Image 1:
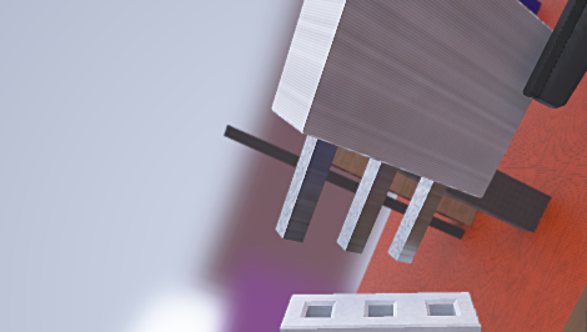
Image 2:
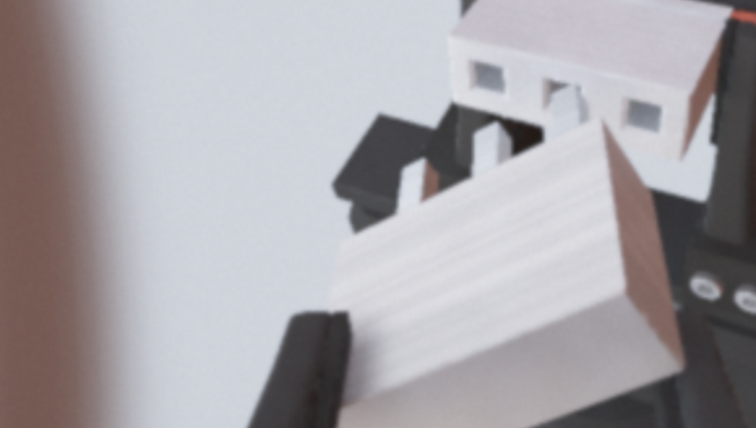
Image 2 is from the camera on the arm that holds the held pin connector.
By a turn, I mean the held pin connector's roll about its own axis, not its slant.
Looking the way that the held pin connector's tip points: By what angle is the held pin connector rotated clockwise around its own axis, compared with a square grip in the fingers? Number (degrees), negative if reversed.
-31
